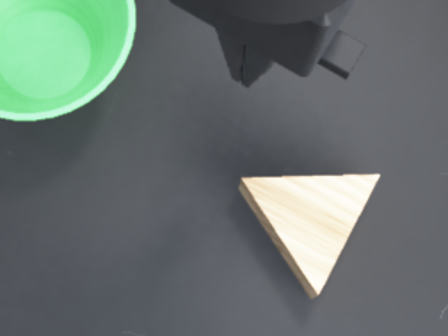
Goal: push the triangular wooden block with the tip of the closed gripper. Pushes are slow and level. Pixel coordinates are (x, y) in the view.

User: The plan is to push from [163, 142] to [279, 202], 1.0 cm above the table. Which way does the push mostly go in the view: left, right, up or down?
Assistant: right

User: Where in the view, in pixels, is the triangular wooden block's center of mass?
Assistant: [309, 219]

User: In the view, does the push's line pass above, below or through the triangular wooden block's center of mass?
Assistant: Through it

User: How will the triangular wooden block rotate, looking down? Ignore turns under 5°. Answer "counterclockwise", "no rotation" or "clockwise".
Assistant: no rotation
